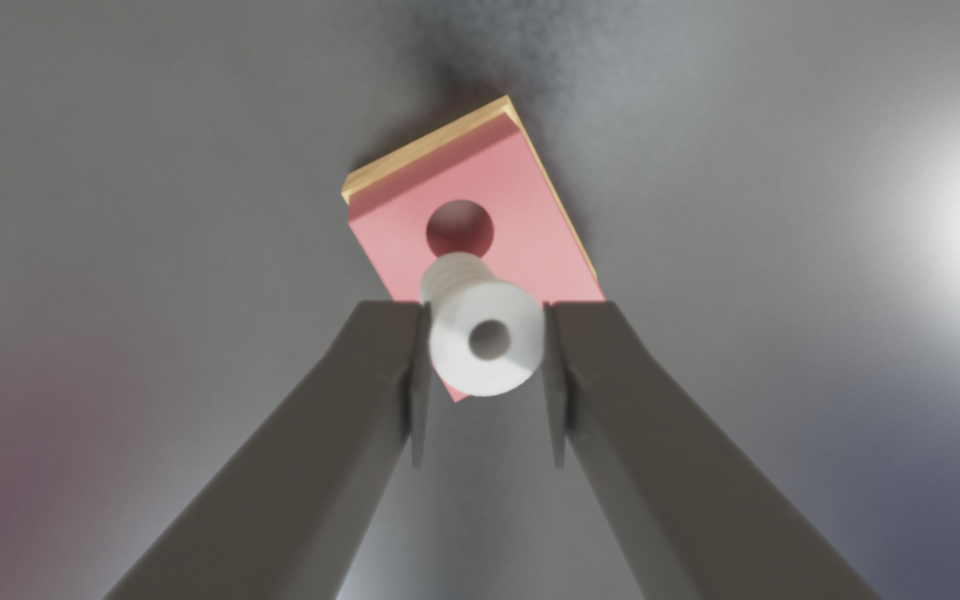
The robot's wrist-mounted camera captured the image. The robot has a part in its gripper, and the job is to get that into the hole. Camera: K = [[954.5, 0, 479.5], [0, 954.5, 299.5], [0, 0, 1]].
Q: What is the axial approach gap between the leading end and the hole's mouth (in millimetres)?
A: 26.5 mm
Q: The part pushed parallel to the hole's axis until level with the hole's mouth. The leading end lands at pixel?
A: [443, 240]
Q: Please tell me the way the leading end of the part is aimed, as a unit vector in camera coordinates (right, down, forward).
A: [-0.23, -0.33, 0.91]
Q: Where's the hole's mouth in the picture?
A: [460, 232]
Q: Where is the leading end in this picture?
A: [456, 289]
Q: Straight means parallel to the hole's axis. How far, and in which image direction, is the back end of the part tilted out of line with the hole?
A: 7° to the right
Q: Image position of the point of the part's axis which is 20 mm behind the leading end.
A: [487, 337]
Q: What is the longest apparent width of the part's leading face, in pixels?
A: 78 px
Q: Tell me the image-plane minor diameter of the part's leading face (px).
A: 72 px
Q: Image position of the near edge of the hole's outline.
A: [450, 200]
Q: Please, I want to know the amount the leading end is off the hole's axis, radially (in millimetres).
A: 3.4 mm
